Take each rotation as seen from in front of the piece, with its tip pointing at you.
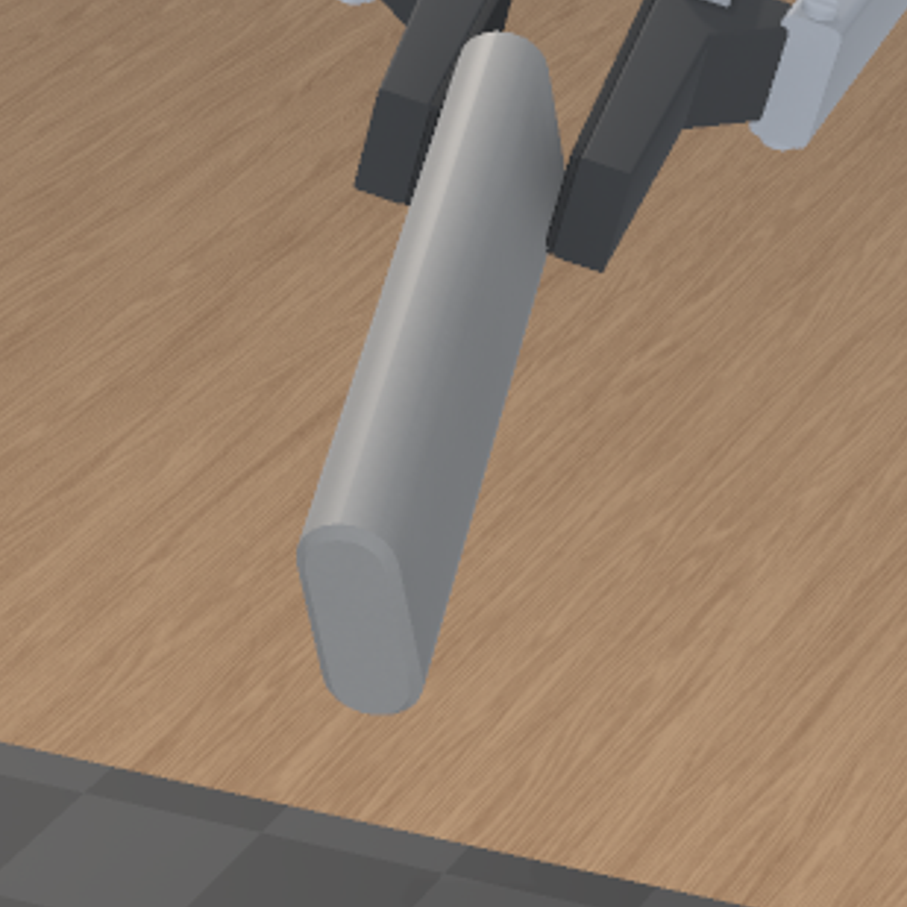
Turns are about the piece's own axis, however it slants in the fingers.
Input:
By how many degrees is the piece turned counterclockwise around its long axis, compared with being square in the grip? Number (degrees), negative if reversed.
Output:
20
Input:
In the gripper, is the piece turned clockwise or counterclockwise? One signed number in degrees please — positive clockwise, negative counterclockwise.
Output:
-20
